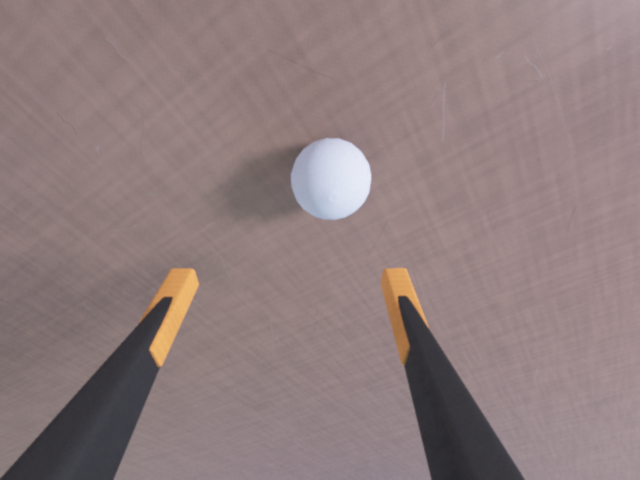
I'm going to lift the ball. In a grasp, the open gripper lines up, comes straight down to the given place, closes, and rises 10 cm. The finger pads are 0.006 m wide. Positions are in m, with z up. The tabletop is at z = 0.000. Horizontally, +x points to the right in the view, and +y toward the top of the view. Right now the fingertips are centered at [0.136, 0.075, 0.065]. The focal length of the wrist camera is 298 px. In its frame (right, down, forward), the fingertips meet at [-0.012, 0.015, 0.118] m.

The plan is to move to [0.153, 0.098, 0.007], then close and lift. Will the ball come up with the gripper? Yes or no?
Yes

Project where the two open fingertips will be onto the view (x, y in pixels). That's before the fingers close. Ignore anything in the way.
[255, 165] and [398, 165]

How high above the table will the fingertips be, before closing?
0.007 m
